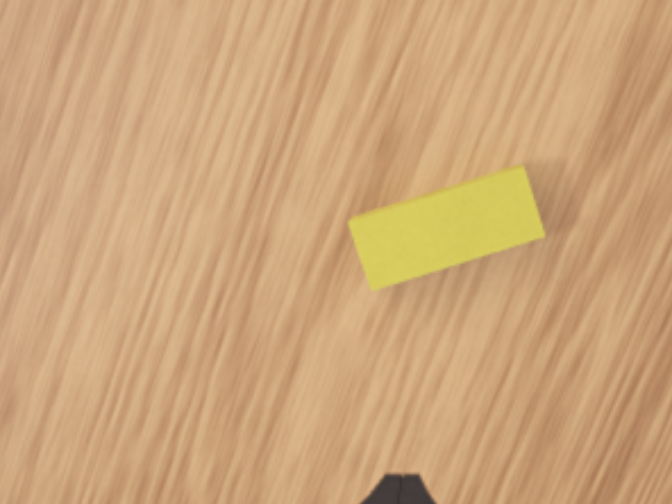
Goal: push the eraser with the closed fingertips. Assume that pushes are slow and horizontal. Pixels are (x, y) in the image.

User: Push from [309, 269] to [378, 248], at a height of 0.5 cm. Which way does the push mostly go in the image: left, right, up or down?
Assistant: right

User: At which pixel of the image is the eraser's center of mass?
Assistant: [447, 226]

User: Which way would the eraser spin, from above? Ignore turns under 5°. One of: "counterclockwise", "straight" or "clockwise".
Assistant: straight
